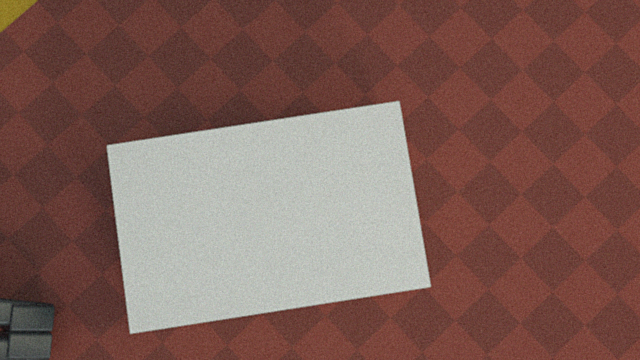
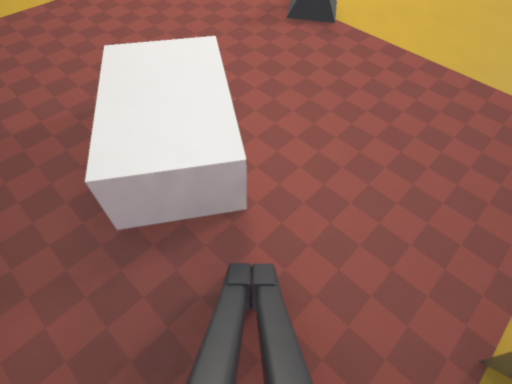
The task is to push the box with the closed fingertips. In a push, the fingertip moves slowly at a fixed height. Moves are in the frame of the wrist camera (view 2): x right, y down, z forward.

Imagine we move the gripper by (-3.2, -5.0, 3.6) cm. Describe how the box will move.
It slides along with almost no turn.
